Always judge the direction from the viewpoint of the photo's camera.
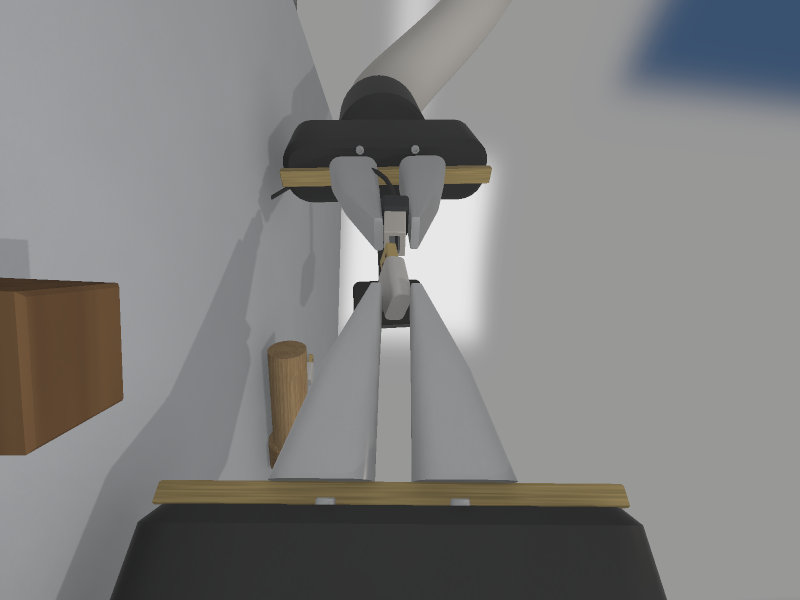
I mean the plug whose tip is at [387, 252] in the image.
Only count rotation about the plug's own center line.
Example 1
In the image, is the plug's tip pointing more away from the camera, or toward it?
Away
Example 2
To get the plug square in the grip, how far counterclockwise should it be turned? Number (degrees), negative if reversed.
16
